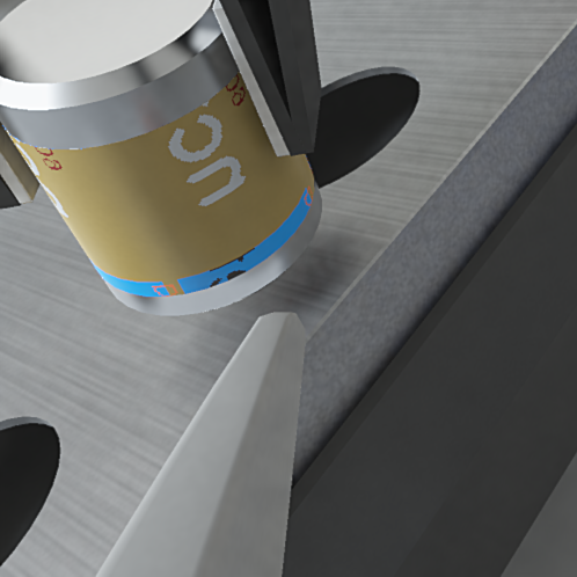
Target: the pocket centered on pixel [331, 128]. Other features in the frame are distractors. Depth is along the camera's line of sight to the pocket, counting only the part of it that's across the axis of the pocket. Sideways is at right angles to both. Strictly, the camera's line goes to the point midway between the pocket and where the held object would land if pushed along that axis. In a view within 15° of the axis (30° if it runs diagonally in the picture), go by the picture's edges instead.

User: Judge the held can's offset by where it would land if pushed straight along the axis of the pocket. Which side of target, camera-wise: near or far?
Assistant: Near.
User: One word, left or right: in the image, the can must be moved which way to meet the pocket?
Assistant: right
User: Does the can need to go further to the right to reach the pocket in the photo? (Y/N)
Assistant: Y
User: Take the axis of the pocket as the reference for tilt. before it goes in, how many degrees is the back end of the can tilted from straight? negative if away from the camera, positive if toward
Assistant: +11°
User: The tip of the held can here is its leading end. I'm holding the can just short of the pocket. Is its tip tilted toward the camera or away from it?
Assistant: Away from the camera.
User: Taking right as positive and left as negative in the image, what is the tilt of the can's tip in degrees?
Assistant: -11°
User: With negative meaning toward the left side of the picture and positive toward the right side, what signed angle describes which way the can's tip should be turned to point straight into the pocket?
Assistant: +11°
